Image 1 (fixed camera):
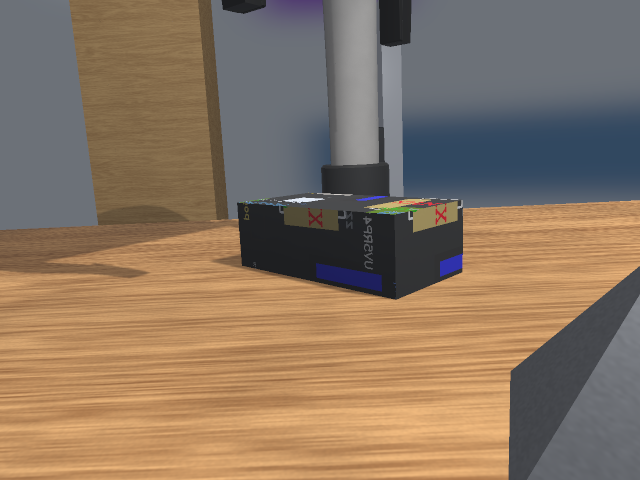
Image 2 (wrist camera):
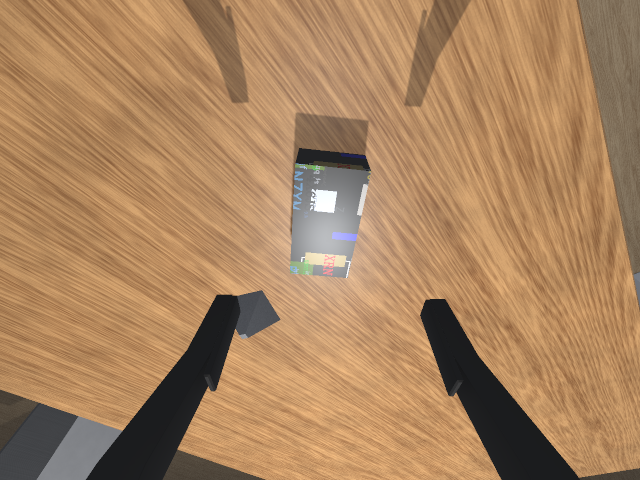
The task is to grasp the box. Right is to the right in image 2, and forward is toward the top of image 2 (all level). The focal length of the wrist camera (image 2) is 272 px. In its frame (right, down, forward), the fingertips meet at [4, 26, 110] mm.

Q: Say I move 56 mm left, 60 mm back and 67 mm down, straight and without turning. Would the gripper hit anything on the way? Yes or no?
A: No

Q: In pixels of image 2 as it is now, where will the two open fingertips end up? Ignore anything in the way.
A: [200, 287] and [301, 289]

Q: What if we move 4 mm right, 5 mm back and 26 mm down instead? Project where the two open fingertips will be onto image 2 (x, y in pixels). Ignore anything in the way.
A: [261, 268] and [411, 272]

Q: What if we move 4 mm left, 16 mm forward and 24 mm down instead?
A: [238, 237] and [405, 241]

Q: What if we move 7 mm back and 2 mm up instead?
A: [240, 317] and [420, 321]

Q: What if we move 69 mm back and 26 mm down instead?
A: [268, 345] and [386, 348]

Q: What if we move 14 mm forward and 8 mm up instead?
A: [226, 293] and [437, 298]

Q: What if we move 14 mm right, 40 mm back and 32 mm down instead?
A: [288, 307] and [415, 310]

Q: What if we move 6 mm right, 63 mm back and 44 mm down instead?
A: [280, 316] and [390, 318]
